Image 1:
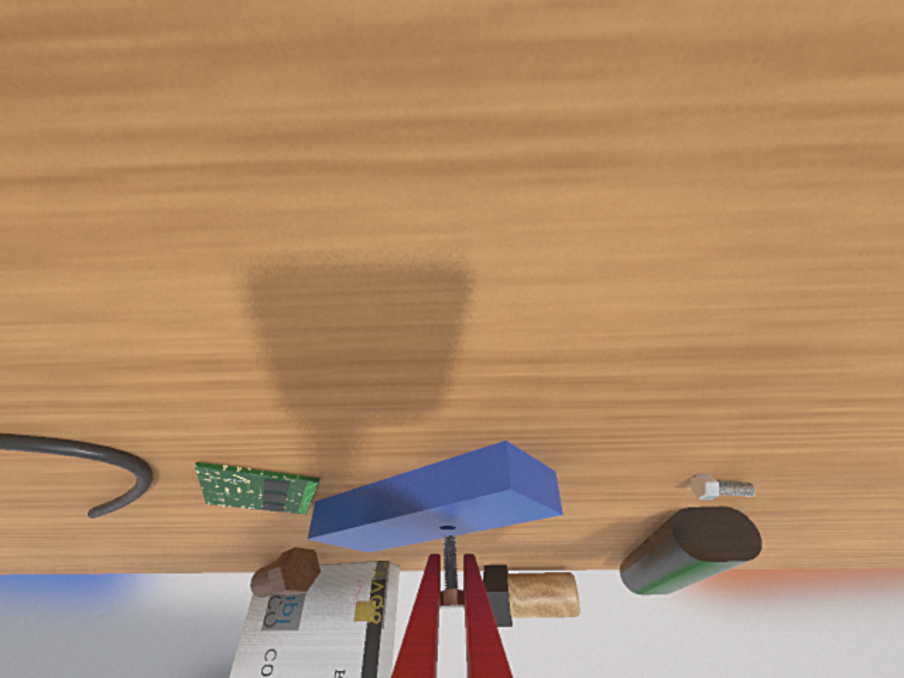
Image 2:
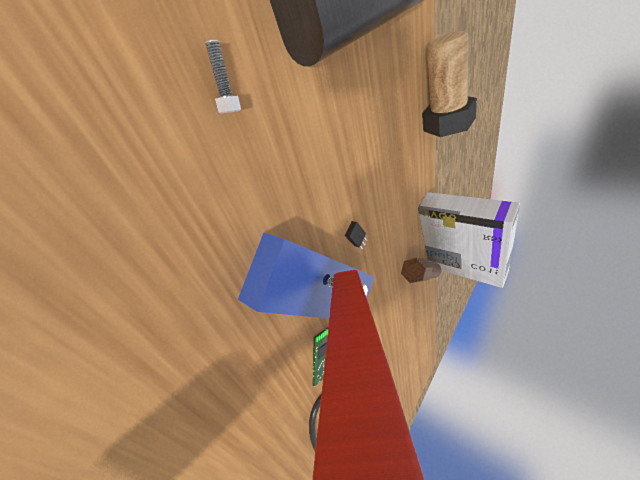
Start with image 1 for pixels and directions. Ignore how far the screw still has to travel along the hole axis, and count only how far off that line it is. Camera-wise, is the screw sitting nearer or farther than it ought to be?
nearer
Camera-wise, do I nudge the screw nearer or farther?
farther
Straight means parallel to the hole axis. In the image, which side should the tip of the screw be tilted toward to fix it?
Right
